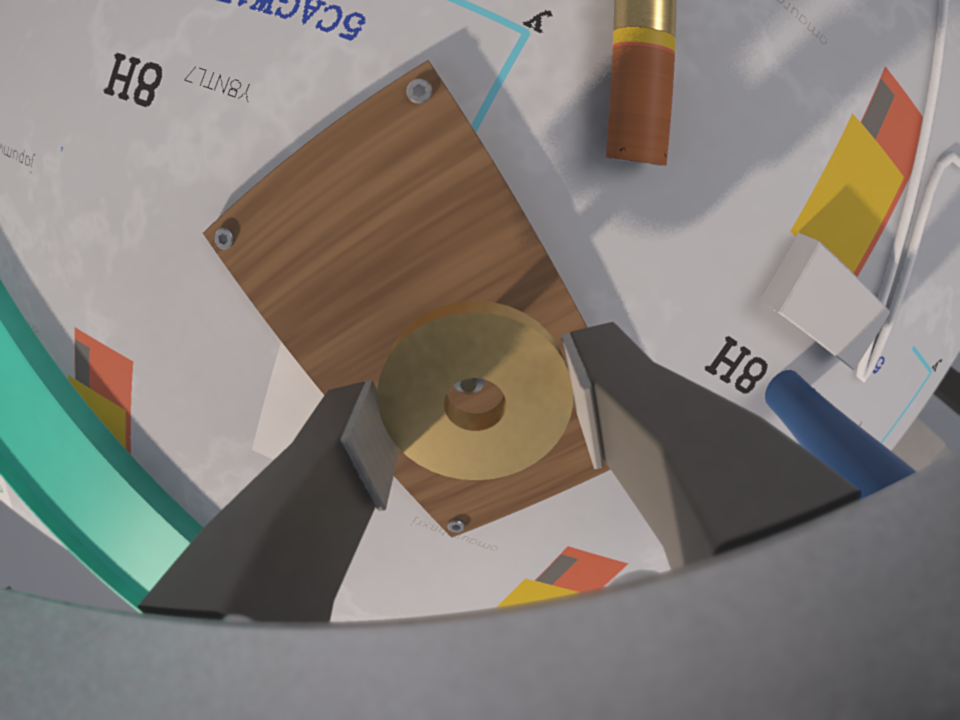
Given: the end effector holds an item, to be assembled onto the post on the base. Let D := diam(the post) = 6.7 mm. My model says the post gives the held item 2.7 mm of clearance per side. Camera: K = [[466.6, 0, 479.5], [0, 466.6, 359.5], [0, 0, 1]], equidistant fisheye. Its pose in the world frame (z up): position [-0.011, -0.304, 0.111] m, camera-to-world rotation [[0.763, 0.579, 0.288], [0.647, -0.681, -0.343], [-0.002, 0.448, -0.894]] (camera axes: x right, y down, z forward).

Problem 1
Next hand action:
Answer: It's lined up and straight, so slide it straight on.

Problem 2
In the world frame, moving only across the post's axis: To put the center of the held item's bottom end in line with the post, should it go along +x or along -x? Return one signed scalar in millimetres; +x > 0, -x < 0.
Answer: -0.3

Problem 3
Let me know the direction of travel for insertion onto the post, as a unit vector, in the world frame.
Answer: [0.00, 0.00, -1.00]

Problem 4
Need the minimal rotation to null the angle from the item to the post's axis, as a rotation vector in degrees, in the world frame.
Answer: [0, 0, 0]

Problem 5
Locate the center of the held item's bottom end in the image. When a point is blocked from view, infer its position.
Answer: (475, 388)

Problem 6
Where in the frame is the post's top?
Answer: (468, 385)

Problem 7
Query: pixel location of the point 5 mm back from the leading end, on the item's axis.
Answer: (475, 401)

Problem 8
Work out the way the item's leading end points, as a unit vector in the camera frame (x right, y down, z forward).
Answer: [0.00, -0.45, 0.90]

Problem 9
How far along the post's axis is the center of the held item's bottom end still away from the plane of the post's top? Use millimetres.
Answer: 4.0 mm

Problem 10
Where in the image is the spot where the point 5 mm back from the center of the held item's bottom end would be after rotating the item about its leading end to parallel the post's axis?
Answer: (475, 401)

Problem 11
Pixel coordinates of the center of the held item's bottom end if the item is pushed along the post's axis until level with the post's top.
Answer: (475, 379)
